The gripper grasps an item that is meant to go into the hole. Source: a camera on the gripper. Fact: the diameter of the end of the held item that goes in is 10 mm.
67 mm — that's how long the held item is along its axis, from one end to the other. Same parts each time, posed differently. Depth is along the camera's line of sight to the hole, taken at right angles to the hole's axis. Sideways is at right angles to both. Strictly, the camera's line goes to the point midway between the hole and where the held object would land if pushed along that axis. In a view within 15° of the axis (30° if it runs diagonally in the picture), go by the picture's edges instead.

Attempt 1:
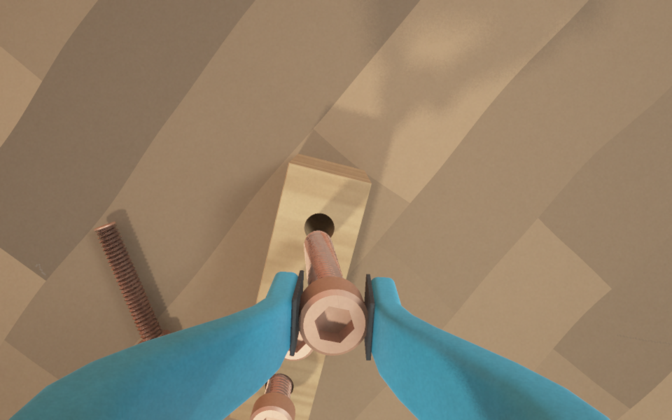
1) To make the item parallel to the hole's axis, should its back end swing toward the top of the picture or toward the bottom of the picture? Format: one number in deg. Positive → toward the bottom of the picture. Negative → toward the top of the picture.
-1
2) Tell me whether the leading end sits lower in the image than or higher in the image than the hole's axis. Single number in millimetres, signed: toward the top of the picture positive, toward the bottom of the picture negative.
-2.9
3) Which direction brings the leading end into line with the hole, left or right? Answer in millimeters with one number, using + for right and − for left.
0.1
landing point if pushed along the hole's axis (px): (319, 235)

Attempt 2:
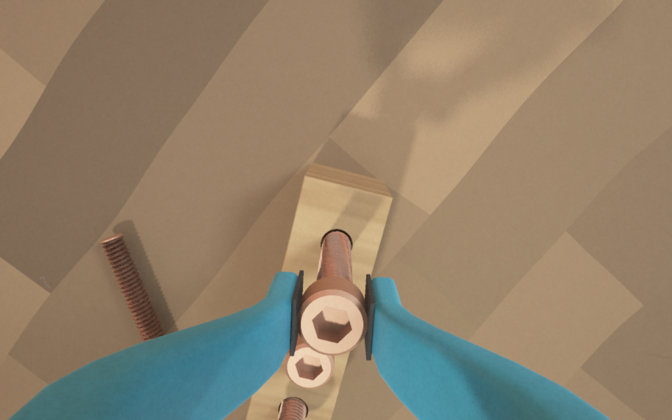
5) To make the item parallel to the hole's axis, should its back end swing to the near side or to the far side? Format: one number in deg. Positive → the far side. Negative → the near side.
0
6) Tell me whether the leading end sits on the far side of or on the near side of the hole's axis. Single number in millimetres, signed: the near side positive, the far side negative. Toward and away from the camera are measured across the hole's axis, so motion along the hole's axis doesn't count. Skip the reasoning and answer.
0.0
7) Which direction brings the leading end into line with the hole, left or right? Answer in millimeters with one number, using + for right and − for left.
0.0
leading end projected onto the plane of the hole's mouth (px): (336, 244)

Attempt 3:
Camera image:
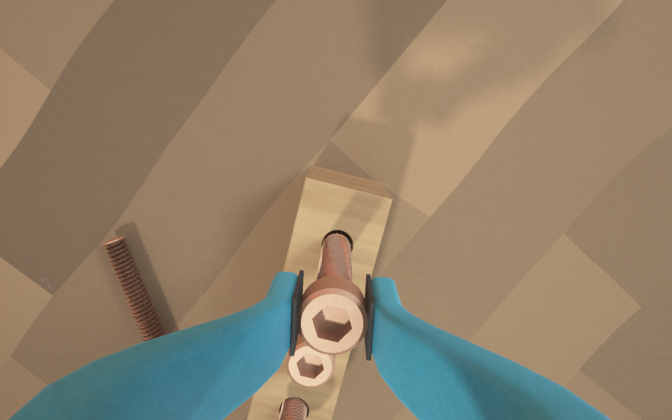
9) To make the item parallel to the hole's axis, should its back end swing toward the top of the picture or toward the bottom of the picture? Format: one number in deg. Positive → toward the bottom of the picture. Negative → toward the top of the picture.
0
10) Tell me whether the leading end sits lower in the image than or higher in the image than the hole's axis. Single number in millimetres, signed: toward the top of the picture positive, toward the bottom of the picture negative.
0.0
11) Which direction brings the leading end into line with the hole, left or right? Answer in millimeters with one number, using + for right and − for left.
0.3
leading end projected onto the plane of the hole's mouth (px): (336, 245)

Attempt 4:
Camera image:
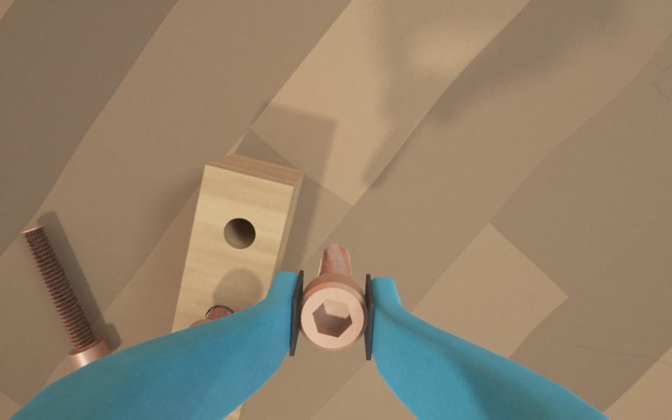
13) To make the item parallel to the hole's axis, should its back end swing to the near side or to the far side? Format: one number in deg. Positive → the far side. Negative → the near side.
5
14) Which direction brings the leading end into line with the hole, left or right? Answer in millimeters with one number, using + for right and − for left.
-34.1
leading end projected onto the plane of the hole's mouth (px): (335, 256)

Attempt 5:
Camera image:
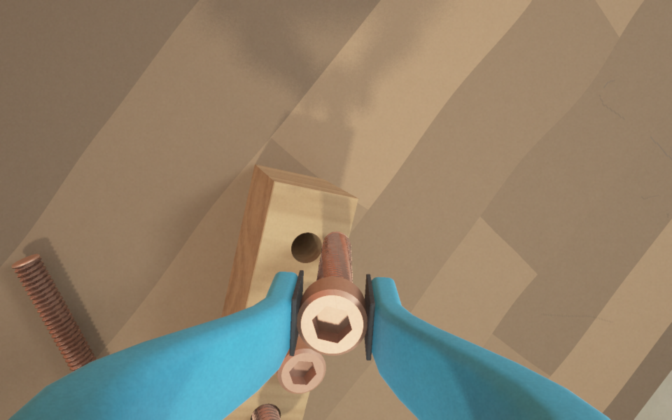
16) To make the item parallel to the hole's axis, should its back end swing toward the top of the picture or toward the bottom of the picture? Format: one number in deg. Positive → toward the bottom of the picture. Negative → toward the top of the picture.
2
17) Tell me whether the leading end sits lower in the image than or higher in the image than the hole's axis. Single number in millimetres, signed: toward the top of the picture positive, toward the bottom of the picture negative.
1.5
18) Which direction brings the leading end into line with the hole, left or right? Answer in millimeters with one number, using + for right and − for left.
-9.6
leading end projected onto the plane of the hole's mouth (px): (333, 241)

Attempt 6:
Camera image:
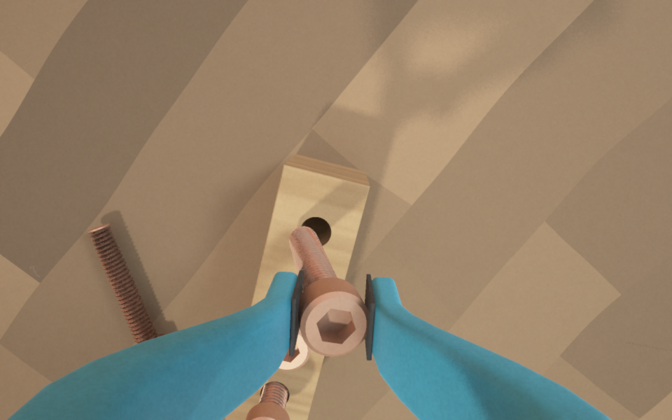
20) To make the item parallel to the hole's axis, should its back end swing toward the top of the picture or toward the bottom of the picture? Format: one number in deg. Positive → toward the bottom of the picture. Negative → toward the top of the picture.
-2
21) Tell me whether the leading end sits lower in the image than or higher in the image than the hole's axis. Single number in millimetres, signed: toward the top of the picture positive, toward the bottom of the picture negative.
-1.1
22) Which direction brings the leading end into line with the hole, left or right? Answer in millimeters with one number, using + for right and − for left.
4.0
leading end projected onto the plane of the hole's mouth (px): (304, 235)

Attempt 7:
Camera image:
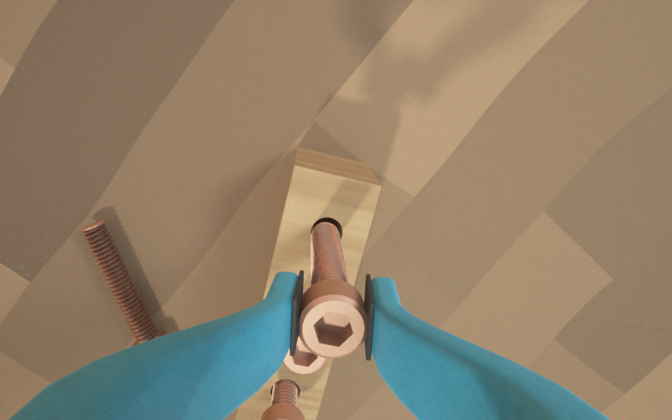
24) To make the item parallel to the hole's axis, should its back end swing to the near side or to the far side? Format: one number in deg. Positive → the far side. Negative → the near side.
0
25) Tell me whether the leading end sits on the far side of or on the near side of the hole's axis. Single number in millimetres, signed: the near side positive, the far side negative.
0.1
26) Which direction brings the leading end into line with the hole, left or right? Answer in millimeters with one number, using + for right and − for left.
0.6
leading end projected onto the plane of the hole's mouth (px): (325, 232)

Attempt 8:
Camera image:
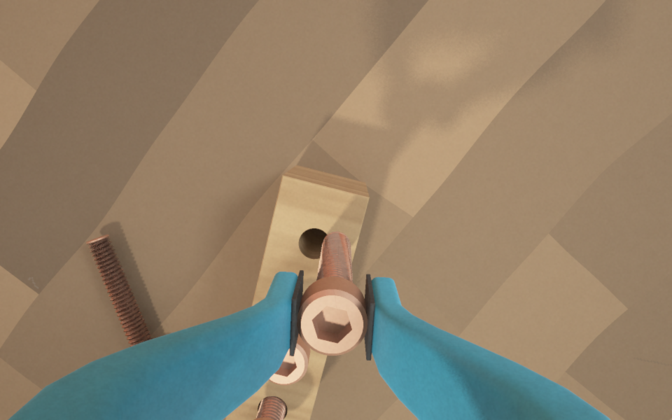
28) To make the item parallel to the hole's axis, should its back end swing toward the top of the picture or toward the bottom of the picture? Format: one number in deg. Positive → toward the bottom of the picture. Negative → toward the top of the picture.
-1
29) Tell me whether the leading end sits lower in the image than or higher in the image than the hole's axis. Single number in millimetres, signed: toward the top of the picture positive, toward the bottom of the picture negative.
0.2
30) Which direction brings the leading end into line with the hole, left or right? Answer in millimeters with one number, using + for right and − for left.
-7.9
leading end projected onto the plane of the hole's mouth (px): (336, 243)
